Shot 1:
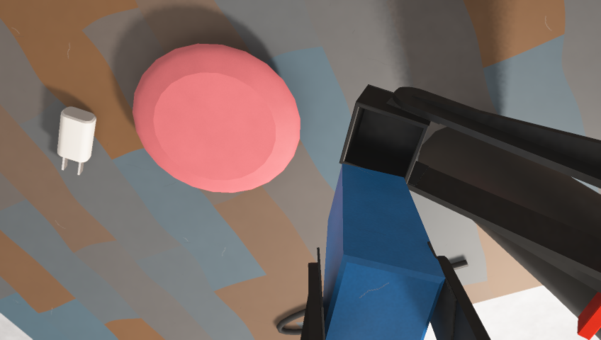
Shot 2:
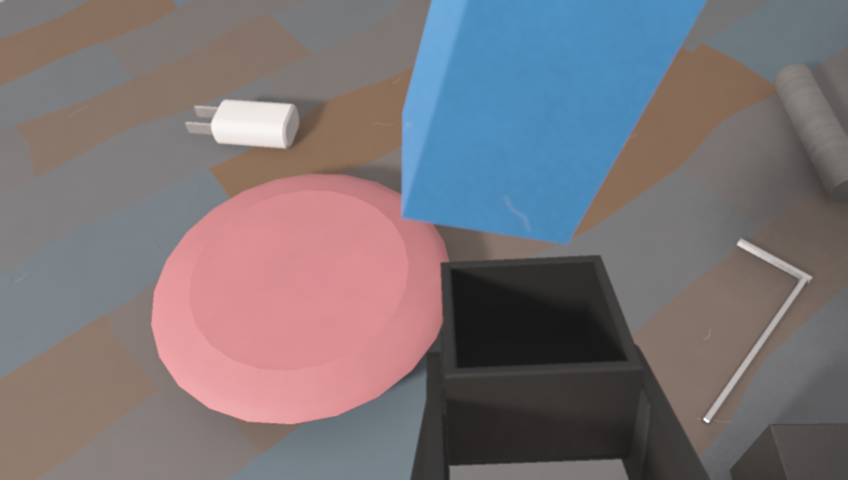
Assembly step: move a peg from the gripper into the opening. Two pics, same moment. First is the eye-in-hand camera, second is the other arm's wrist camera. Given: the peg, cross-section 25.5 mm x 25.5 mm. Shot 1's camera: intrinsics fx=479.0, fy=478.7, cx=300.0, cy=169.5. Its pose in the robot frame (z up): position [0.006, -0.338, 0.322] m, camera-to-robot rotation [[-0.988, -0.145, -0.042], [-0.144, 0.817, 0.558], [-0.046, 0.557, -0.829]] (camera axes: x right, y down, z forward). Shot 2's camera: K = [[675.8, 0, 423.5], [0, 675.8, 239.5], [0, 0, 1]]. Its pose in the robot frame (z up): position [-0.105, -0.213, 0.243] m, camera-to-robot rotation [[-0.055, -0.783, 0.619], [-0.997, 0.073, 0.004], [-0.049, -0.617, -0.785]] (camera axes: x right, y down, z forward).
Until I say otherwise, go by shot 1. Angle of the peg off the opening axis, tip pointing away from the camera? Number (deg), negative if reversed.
+18.1

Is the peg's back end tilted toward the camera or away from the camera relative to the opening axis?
Toward

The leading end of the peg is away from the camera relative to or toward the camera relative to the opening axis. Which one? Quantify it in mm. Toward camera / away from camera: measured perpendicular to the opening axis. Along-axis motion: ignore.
Away, 9.4 mm

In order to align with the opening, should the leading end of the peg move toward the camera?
Yes

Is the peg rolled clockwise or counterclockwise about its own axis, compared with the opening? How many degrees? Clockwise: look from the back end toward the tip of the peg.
Counterclockwise, 1.9 degrees

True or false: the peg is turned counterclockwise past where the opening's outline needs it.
True

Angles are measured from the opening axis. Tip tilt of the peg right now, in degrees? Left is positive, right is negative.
+10.6°

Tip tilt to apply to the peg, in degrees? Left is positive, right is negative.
-10.6°

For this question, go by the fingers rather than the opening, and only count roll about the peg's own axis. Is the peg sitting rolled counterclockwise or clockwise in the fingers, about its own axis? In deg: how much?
Clockwise, 15.7 degrees

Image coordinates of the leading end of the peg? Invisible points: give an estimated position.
[365, 198]

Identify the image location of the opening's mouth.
[381, 145]

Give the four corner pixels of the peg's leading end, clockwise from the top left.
[344, 165], [399, 178], [384, 229], [331, 216]

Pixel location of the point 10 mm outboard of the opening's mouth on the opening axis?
[376, 155]

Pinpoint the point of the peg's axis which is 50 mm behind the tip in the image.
[372, 253]

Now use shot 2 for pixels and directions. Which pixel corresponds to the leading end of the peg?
[477, 180]

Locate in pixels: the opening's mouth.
[530, 308]

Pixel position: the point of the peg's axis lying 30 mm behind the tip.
[544, 10]

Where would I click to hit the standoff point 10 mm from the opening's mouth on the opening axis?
[532, 265]

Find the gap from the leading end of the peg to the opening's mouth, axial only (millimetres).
29.1 mm

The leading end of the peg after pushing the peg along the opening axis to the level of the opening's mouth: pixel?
[479, 318]

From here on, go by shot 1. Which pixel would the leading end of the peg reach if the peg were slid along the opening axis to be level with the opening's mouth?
[380, 165]

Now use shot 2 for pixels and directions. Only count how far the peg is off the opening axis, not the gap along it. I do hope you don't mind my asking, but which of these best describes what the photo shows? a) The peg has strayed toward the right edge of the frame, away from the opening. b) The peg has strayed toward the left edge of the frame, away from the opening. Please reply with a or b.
b
